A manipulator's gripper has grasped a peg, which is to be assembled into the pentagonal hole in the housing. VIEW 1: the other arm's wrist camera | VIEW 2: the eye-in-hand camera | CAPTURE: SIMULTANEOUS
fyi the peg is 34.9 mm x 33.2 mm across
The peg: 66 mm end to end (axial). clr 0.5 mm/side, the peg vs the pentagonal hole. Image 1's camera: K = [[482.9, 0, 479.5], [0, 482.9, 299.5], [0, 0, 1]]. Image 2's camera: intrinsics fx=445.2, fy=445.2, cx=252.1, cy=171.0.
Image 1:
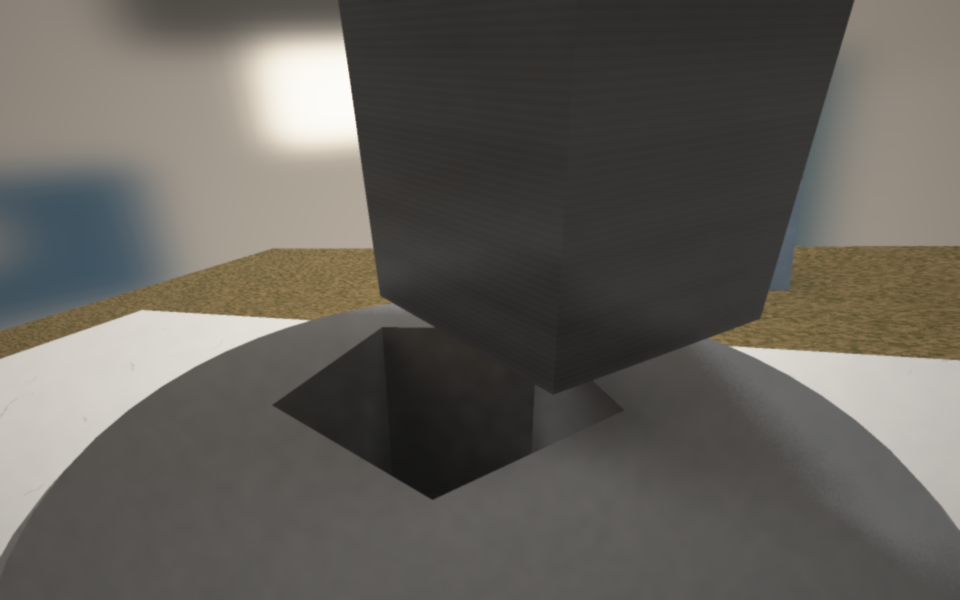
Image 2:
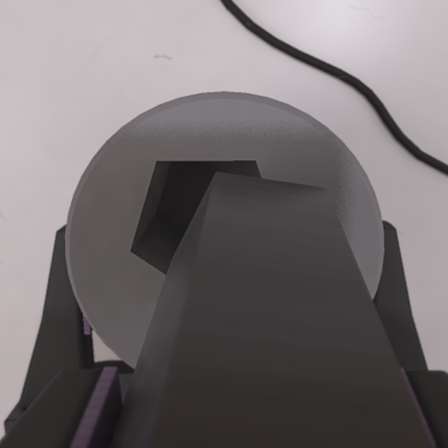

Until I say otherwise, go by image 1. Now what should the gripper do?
Tilt the peg's back end 10° farther from the camera, pivoting on its leading end. Roll it 9° counterclockwise, as seen from its back end. Shift the peg 11.5 mm left. Then guide it straight in.
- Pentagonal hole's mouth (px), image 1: (451, 379)
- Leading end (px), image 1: (559, 279)
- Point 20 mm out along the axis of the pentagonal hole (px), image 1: (448, 201)
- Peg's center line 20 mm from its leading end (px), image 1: (572, 64)
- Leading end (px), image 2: (259, 246)
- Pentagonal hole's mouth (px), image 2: (207, 226)
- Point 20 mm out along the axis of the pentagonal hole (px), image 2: (199, 258)
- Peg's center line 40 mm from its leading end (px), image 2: (262, 411)
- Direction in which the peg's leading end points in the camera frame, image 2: [0.00, -0.33, 0.94]
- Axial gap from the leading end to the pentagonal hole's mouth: 12.2 mm
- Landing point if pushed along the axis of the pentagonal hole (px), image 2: (257, 229)
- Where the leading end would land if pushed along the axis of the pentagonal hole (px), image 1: (553, 384)
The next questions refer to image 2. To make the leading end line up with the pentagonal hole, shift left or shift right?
Left
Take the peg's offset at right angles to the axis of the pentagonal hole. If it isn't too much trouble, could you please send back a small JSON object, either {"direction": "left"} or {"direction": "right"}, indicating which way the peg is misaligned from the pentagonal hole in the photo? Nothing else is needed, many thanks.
{"direction": "right"}
